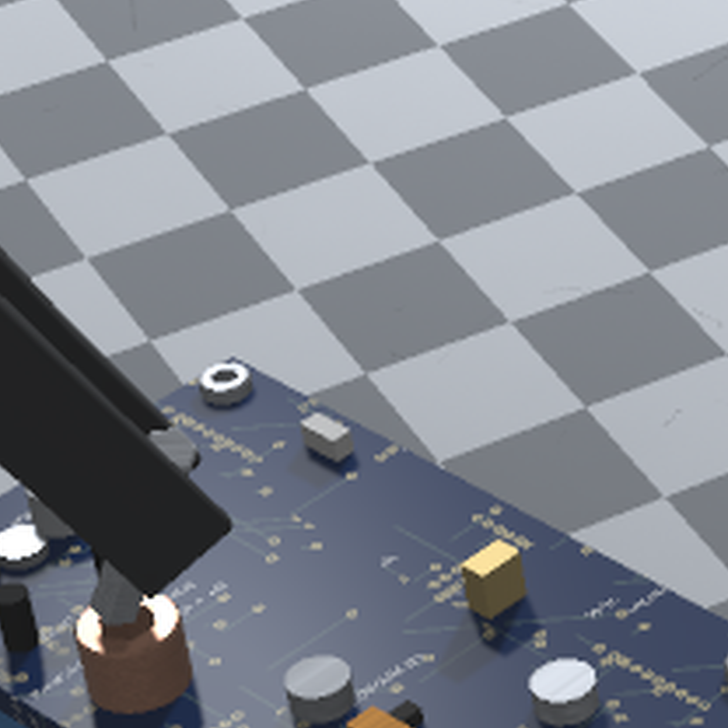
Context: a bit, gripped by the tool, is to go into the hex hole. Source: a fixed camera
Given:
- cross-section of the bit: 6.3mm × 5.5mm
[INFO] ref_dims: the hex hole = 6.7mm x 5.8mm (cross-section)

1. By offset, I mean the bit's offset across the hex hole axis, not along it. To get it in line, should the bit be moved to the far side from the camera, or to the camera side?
To the camera side, 1.7 mm.
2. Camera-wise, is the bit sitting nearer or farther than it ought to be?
farther
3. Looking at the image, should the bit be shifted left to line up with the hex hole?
No
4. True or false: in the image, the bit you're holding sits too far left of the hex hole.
True
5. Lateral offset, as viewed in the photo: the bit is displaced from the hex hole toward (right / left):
Left
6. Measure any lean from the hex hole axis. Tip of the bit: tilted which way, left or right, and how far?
16° to the left
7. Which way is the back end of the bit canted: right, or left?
It's canted right.
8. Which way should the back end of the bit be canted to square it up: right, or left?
It should be canted left.
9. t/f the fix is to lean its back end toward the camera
false
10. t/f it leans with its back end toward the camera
true
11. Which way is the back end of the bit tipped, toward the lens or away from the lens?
Toward the lens
